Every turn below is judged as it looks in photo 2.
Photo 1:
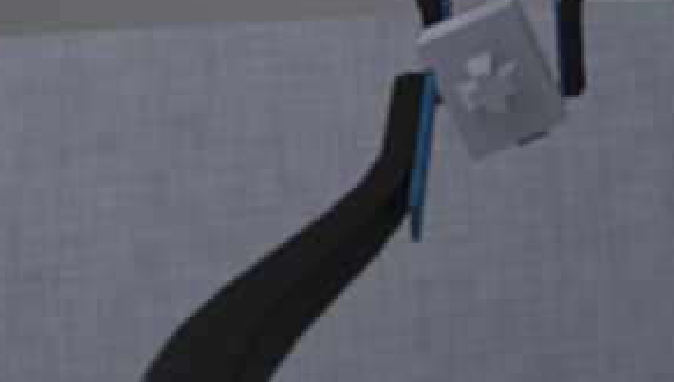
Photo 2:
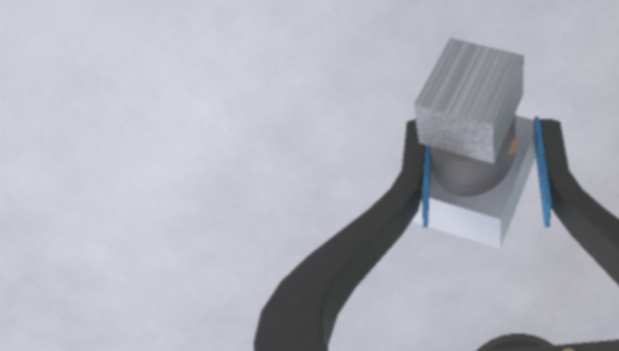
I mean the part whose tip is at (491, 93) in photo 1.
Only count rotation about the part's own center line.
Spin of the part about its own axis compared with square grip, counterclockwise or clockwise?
clockwise
